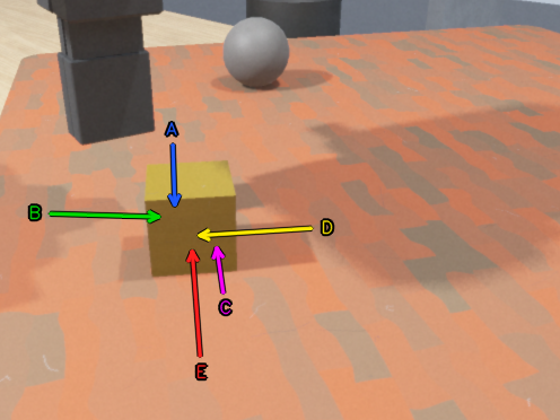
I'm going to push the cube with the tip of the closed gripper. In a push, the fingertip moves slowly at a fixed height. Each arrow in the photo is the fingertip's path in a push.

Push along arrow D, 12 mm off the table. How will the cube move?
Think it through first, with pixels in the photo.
The push goes from (311, 228) to (199, 235).
In the photo, it goes mostly left.
The center of mass is at (191, 216). Projected to the push's height, it's at (191, 222).
The push's line passes below the center of mass.
Pushing left, below the center of mass, turns it clockwise.
Answer: It slides, and turns clockwise by about 55° (seen from above).
